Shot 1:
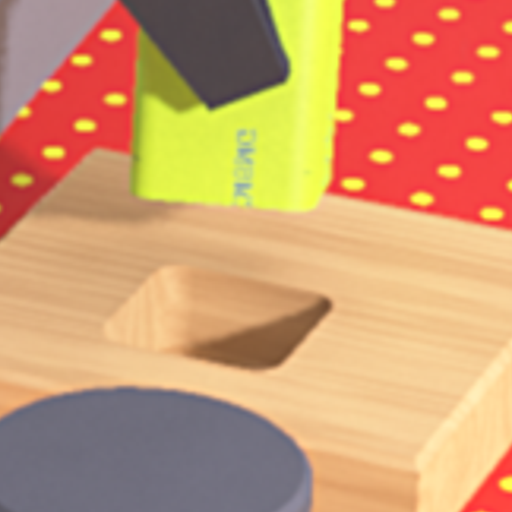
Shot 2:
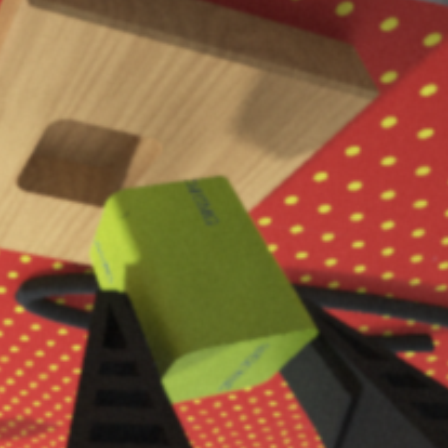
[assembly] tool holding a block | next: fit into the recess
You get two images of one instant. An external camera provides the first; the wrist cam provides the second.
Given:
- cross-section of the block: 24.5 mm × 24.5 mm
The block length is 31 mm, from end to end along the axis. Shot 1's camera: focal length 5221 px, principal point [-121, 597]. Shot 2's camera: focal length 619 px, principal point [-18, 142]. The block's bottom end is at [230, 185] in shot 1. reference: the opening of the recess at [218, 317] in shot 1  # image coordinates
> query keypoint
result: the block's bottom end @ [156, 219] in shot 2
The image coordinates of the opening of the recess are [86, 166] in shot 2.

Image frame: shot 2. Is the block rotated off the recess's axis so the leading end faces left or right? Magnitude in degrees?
left, 13°
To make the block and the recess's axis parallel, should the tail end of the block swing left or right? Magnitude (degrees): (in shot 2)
left, 13°
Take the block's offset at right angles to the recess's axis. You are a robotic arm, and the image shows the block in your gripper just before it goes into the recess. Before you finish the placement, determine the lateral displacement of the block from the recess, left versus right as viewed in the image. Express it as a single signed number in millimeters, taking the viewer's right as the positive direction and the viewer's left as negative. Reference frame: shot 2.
+12 mm
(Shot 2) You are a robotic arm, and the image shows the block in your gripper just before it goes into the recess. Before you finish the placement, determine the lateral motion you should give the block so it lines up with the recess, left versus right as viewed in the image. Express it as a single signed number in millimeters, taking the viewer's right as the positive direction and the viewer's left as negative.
-12 mm
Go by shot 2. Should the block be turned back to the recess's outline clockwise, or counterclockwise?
clockwise
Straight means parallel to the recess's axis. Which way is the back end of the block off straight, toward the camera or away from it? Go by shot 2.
Away from the camera, by 4°.
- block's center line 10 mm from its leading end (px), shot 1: [234, 111]
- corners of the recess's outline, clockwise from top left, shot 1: [166, 261], [342, 297], [272, 376], [92, 337]
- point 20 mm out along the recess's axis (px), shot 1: [224, 178]
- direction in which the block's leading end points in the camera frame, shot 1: [-0.04, 0.96, 0.28]
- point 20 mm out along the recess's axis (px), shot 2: [94, 248]
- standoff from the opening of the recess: 13 mm
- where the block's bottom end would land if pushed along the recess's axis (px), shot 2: [146, 168]
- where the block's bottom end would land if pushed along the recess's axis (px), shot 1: [225, 275]
